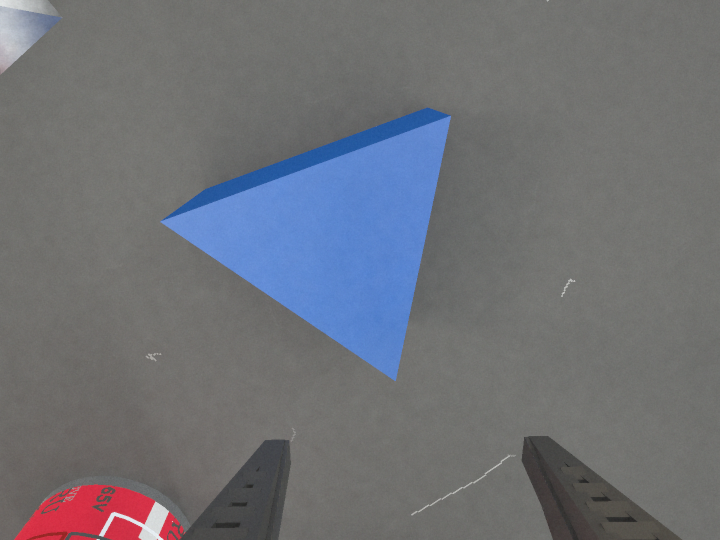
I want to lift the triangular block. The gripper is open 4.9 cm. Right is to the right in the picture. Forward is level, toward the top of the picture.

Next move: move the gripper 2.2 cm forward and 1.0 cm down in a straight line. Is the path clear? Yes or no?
Yes
